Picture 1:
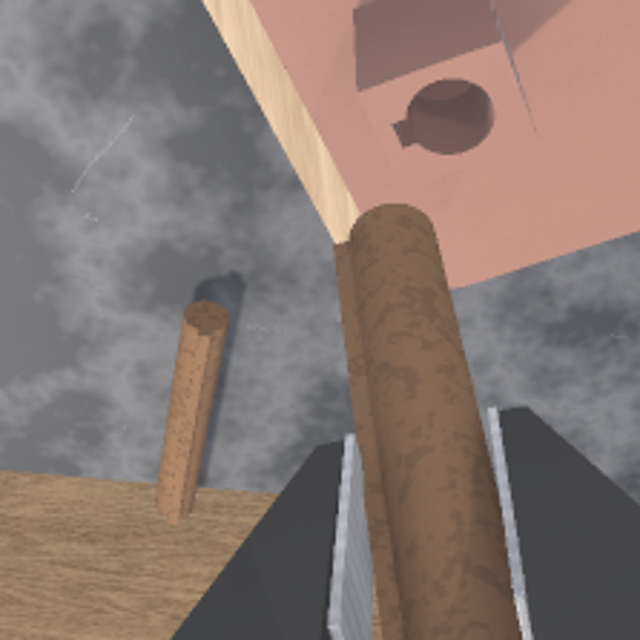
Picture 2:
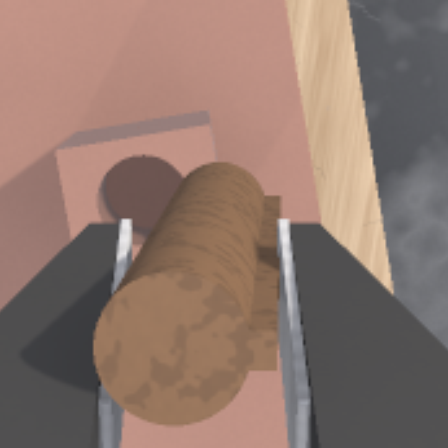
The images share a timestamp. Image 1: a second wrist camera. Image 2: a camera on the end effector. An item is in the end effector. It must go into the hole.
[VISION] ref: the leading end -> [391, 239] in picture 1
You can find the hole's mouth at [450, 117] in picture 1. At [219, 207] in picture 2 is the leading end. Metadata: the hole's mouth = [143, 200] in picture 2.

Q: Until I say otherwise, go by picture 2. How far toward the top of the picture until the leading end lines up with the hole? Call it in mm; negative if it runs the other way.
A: -2.2

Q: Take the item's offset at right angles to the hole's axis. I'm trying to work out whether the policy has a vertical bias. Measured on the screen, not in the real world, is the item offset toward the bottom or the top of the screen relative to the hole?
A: Top

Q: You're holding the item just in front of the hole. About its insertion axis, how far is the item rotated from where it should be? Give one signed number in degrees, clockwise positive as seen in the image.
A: +10°

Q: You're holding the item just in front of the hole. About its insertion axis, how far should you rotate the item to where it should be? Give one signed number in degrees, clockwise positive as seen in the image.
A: -10°
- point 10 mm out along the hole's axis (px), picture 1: [457, 155]
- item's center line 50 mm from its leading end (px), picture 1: [456, 578]
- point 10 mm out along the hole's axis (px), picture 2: [139, 211]
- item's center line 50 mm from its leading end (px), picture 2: [189, 298]
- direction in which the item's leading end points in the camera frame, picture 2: [0.06, -0.11, 0.99]
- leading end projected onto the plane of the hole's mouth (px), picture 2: [217, 184]
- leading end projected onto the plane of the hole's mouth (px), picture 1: [383, 145]
